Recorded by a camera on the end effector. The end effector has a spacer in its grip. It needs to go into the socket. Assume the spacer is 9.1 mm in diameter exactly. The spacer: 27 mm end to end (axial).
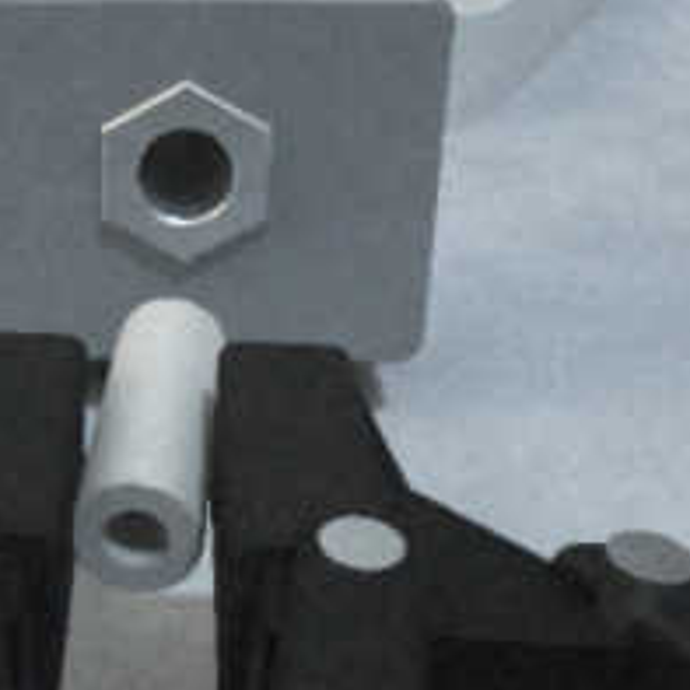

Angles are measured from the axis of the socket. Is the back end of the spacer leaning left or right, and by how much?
Left, 5°
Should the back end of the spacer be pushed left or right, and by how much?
Right, 5°
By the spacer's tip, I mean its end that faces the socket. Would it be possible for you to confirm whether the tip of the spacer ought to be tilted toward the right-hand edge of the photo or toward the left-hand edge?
It ought to be tilted toward the left-hand edge.
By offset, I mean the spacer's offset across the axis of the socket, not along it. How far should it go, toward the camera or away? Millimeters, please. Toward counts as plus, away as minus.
+4.8 mm
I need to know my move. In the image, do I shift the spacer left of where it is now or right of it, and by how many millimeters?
Right of it, 1.3 mm
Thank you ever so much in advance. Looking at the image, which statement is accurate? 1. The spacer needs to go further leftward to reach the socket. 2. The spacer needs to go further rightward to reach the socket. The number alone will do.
2
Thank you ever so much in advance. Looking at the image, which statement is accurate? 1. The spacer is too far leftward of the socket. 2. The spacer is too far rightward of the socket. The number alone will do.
1
